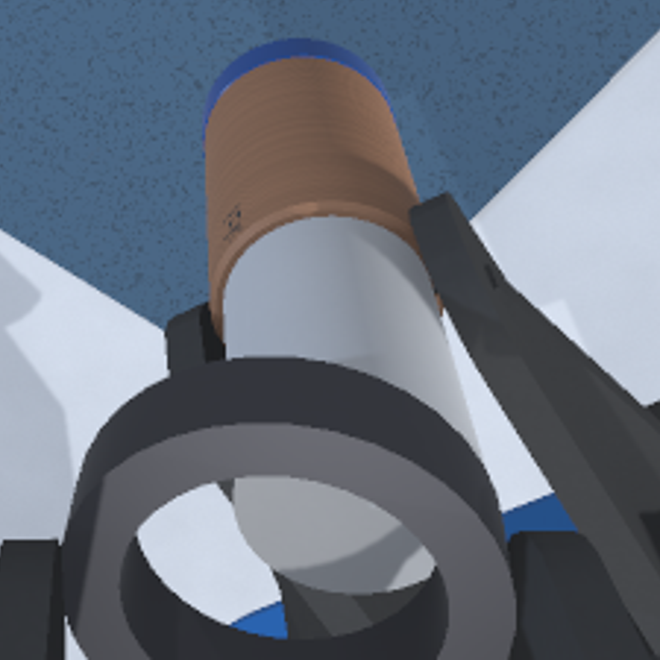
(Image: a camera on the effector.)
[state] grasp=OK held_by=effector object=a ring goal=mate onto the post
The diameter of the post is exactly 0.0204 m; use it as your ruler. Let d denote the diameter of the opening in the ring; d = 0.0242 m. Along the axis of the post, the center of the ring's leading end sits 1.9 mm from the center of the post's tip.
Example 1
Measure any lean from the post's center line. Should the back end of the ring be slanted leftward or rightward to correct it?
It should be slanted rightward.

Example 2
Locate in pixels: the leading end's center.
[284, 526]

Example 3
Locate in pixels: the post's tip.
[360, 499]

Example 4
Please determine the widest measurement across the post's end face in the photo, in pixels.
257 px

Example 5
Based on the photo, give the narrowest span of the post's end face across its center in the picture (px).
195 px

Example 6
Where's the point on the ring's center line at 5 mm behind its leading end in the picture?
[282, 577]

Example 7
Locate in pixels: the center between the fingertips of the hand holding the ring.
[282, 578]

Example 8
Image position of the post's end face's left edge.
[234, 511]

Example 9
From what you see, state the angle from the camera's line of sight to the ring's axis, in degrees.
45.4 degrees

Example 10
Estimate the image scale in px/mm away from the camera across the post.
9.6

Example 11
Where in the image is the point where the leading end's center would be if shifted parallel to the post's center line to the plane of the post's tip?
[282, 507]

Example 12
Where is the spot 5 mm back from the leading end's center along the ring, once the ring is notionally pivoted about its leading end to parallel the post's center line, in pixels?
[289, 578]
